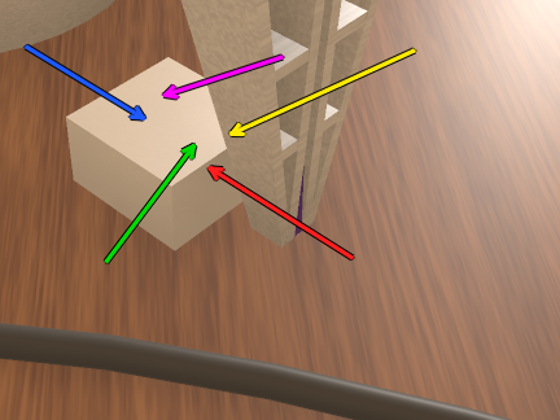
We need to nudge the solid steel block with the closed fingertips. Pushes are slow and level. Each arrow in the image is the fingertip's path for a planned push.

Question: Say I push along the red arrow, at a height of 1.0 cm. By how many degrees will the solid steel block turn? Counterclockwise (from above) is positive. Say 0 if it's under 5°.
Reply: 0
